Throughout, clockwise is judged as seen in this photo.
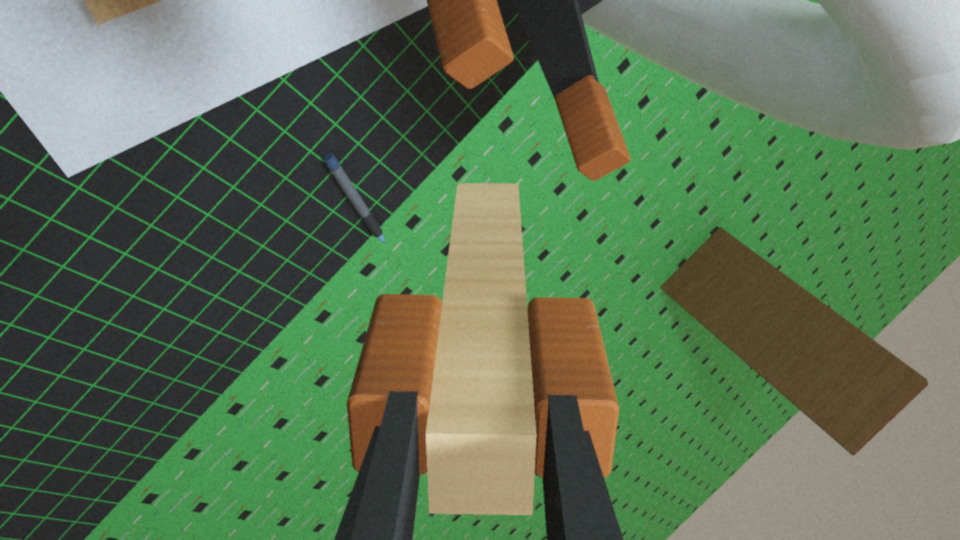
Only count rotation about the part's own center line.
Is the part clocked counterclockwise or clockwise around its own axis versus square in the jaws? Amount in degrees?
Counterclockwise, 1°
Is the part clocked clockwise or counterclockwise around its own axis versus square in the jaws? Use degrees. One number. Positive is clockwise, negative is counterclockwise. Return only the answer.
-1
